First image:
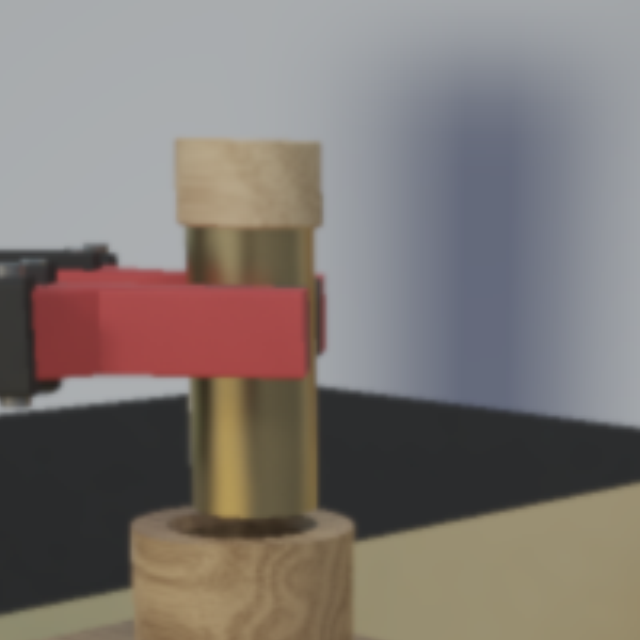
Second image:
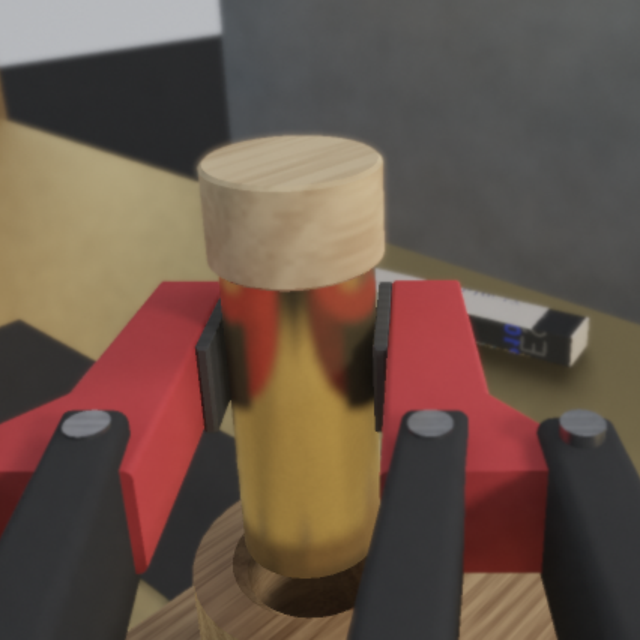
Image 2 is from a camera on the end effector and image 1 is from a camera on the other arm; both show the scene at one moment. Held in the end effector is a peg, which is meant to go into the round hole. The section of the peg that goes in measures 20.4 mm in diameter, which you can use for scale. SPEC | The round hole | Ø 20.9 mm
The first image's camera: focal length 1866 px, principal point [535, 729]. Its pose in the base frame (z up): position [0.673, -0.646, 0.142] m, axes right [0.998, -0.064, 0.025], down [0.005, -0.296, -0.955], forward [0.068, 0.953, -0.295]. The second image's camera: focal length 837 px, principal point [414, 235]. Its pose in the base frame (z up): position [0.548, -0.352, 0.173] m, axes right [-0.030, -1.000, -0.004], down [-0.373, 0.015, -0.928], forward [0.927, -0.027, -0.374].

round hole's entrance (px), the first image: [243, 524]
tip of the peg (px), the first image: [255, 506]
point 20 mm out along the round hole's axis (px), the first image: [240, 401]
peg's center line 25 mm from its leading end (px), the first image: [252, 352]
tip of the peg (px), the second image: [313, 527]
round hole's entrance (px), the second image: [317, 552]
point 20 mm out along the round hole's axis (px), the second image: [310, 440]
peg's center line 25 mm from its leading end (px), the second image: [304, 384]
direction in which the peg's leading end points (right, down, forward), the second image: [0.00, 0.93, 0.37]
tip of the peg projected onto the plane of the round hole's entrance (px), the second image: [314, 542]
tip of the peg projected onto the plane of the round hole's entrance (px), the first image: [255, 523]

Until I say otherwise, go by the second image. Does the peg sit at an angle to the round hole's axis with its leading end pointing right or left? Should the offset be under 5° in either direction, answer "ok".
ok

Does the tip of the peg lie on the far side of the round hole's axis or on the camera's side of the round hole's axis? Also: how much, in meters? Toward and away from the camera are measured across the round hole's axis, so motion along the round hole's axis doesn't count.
0.002 m to the far side

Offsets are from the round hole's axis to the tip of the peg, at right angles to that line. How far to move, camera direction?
2 mm toward the camera.
